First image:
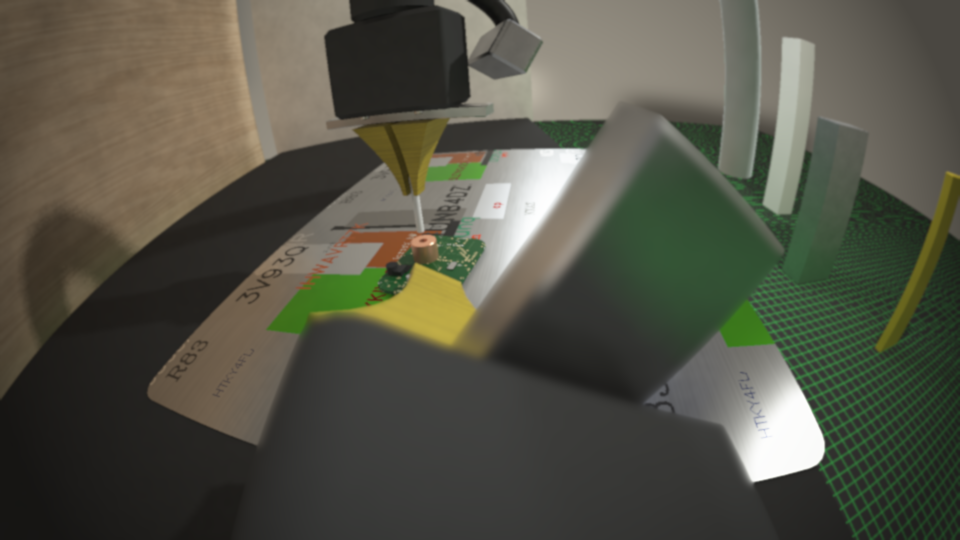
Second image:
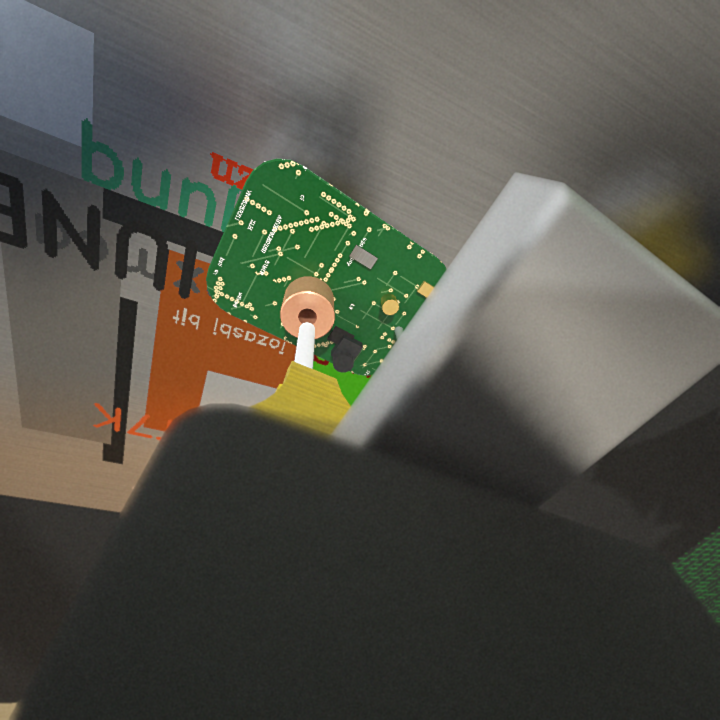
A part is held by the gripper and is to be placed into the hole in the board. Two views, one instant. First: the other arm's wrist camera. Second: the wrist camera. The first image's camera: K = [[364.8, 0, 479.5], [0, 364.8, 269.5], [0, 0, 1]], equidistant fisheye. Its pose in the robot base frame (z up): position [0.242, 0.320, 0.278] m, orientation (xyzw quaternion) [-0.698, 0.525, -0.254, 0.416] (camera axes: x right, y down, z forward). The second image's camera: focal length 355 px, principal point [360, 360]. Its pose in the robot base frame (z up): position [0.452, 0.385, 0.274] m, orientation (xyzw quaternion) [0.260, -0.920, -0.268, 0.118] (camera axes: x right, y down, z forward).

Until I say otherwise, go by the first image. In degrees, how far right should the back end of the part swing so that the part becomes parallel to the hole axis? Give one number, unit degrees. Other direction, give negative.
-1.0
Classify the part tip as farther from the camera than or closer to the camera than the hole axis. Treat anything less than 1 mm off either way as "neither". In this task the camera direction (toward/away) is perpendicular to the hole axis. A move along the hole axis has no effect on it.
neither
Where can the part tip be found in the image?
[420, 231]
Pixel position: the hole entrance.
[423, 240]
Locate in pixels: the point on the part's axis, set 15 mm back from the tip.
[417, 210]
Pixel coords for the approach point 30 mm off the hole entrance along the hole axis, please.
[416, 198]
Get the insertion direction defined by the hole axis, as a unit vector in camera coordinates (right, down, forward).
[0.08, 0.85, 0.53]
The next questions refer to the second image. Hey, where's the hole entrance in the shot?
[307, 317]
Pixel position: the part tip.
[307, 329]
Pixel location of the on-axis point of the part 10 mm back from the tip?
[305, 346]
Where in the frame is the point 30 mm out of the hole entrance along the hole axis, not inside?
[302, 371]
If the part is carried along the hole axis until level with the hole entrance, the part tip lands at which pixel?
[308, 318]
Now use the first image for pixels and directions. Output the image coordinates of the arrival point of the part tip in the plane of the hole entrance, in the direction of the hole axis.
[422, 240]
